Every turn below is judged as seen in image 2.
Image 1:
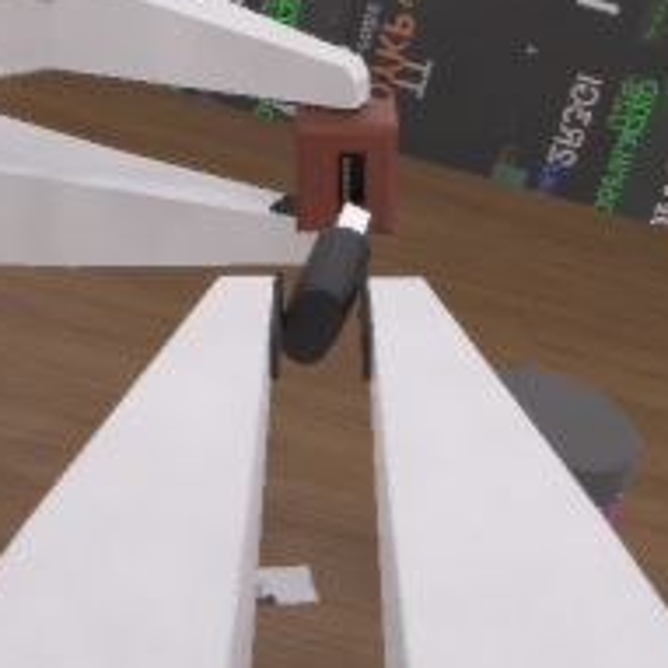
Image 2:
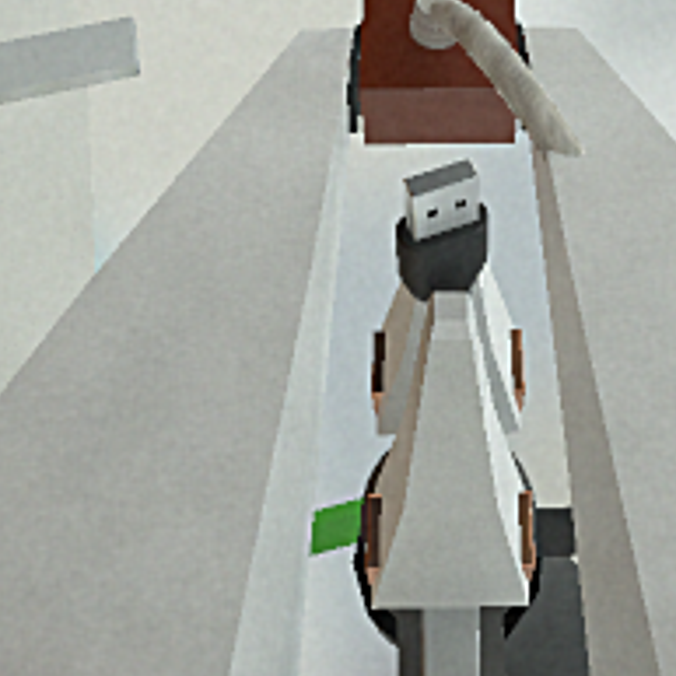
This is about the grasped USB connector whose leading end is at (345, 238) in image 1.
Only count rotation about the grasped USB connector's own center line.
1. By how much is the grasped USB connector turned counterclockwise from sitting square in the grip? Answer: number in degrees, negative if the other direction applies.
+21
